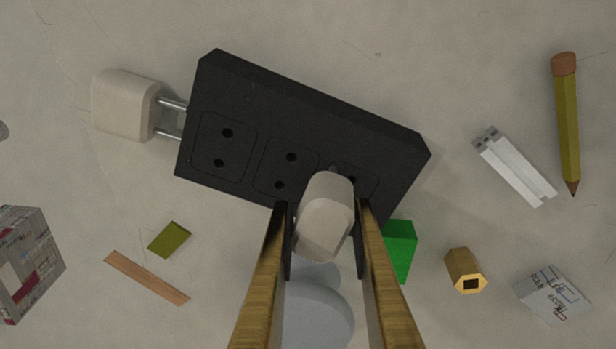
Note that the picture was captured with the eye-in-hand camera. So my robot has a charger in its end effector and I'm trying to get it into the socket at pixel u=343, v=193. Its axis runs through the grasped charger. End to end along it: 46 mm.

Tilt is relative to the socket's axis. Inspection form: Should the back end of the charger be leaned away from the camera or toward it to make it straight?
The back end should be leaned 3° away from the camera.
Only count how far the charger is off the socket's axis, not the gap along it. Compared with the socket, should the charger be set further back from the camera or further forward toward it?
Further back
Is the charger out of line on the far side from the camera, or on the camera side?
On the camera side, 8.1 mm.
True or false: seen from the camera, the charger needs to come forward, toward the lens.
False
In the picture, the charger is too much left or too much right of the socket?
Too much left
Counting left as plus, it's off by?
9.4 mm
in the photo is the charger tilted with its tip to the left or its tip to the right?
right
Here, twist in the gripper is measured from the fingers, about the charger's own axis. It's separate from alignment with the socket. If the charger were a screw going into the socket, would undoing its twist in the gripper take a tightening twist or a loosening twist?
It would take a loosening twist of 23 degrees.
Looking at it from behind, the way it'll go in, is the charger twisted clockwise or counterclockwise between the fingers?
clockwise
